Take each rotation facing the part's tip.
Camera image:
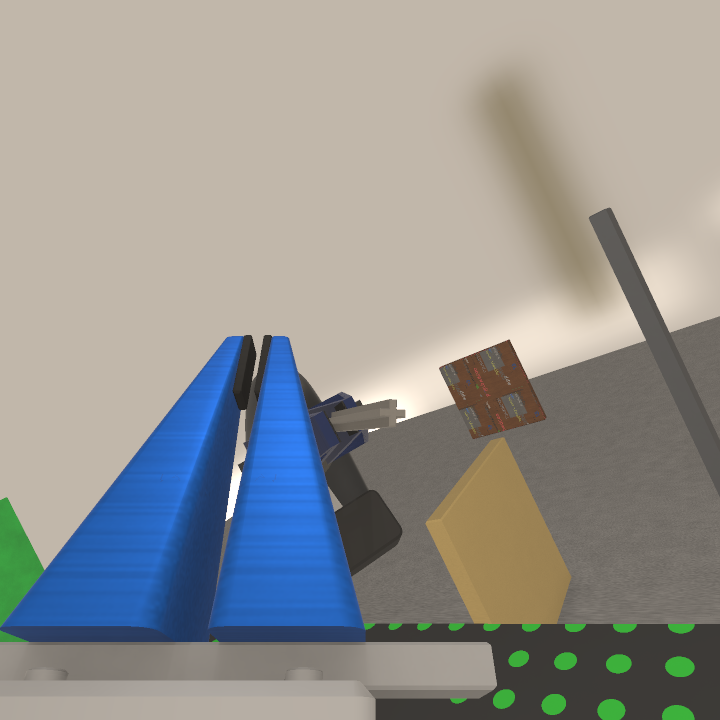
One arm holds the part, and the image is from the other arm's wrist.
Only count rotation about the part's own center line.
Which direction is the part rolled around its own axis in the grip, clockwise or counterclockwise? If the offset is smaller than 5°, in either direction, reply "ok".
clockwise
